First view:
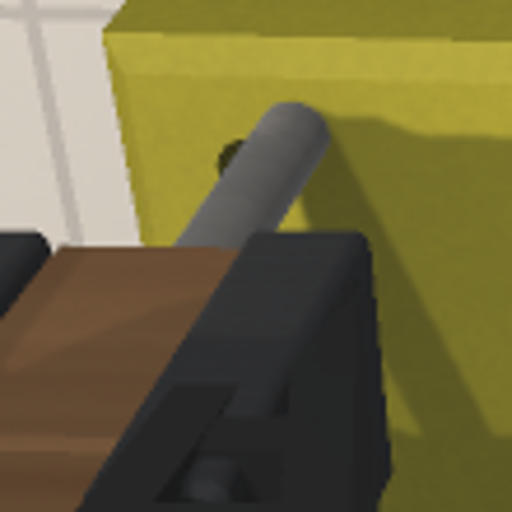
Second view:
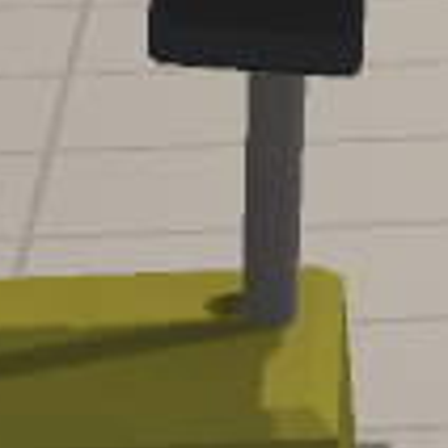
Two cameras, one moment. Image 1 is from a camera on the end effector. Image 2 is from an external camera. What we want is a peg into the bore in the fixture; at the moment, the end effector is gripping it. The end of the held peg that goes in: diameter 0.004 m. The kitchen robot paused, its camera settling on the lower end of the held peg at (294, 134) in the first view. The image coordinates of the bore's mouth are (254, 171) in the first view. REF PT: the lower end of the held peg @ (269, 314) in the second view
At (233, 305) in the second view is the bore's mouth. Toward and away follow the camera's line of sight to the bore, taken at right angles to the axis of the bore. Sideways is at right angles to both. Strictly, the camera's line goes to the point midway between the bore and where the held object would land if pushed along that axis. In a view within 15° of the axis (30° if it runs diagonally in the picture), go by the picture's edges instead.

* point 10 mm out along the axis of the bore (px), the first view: (192, 267)
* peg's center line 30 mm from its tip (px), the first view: (122, 394)
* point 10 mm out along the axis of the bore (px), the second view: (220, 179)
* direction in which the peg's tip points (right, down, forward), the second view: [-0.11, 0.81, 0.58]
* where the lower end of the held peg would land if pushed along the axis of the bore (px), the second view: (269, 319)
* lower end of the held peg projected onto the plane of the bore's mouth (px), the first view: (296, 130)
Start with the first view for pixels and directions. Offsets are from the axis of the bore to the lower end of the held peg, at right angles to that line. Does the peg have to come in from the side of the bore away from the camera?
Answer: No
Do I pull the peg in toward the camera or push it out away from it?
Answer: Push it out away from the camera, 3.9 mm.
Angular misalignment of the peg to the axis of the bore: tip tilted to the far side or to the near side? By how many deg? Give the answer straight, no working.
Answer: far side, 7.5°
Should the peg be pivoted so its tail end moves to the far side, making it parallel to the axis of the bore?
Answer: yes
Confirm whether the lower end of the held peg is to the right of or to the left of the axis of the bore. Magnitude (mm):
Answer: right, 0.7 mm
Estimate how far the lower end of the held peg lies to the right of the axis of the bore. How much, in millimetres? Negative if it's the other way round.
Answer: 0.7
